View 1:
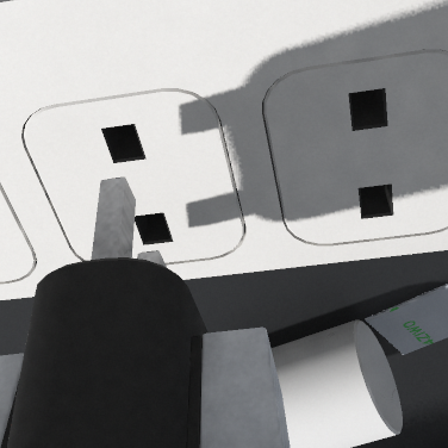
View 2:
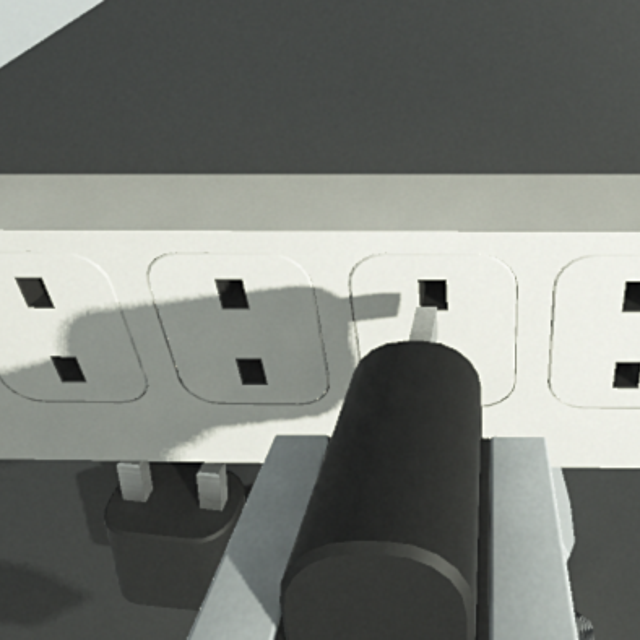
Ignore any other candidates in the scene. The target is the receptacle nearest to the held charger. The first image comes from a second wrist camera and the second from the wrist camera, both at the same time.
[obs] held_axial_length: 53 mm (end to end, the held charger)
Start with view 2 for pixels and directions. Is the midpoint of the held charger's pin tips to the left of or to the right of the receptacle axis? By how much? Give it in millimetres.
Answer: 0 mm
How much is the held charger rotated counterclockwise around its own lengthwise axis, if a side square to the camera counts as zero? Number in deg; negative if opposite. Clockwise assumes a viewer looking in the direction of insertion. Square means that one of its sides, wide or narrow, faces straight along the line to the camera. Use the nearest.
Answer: +10
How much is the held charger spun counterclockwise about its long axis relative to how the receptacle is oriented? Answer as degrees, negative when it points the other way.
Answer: 0
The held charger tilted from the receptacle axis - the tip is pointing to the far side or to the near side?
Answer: far side
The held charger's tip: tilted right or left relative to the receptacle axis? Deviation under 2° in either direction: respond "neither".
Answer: neither
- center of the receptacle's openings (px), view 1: (139, 188)
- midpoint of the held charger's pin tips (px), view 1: (136, 225)
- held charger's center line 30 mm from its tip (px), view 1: (123, 420)
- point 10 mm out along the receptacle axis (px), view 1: (133, 232)
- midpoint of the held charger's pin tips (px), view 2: (429, 366)
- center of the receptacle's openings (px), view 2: (435, 336)
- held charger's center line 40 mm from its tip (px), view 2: (397, 561)
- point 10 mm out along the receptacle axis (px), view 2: (431, 372)
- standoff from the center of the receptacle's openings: 9 mm
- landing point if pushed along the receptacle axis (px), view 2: (433, 336)
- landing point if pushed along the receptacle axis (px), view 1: (141, 188)
